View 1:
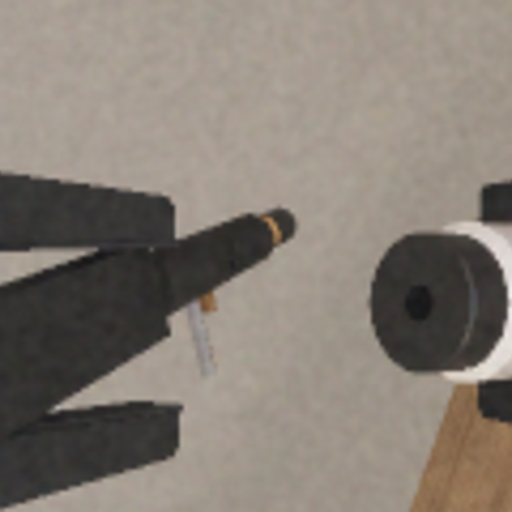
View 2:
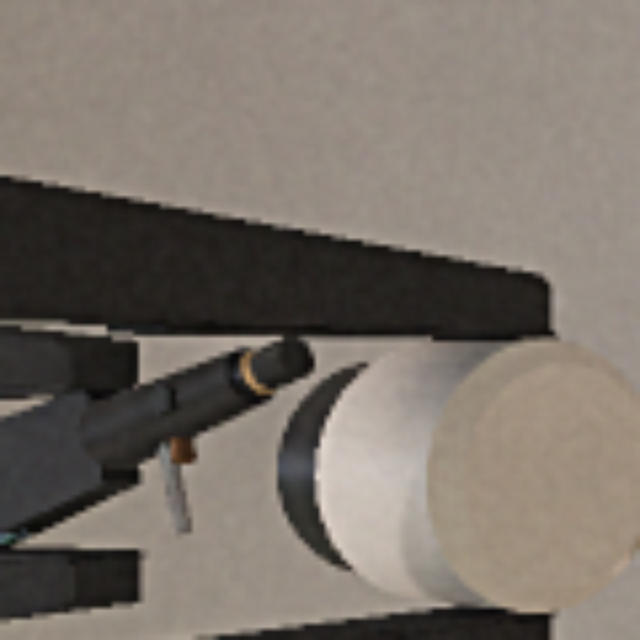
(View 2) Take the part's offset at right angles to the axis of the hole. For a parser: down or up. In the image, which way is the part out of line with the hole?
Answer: up
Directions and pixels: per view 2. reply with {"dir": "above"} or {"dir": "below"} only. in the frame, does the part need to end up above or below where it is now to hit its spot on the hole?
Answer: {"dir": "below"}
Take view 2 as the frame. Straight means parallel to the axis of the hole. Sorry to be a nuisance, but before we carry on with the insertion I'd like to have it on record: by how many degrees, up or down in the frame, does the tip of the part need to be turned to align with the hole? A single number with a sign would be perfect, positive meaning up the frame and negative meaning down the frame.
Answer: -18.1°
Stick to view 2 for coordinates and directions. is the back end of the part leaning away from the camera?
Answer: no
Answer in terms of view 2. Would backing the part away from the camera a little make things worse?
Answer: Yes
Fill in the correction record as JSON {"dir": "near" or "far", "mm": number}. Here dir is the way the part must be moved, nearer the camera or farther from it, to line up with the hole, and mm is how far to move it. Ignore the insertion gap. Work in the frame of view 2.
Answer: {"dir": "near", "mm": 3.3}
